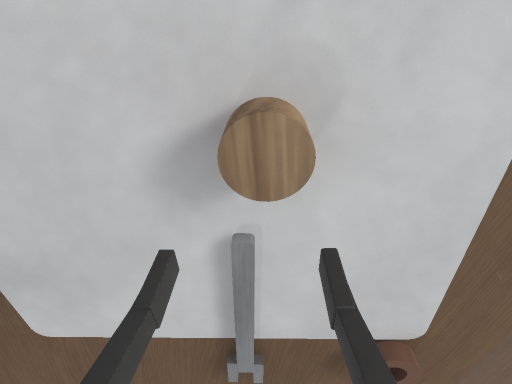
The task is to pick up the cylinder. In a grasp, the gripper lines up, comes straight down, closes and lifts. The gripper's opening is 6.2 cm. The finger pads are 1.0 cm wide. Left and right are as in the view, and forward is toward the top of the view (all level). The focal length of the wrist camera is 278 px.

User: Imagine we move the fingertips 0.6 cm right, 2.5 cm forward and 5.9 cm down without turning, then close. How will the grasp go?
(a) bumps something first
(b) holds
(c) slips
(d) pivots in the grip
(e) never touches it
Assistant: b

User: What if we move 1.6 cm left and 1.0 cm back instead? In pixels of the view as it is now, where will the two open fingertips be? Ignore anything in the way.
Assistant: (146, 275) and (281, 274)

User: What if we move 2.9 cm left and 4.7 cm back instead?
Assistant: (136, 321) and (252, 322)
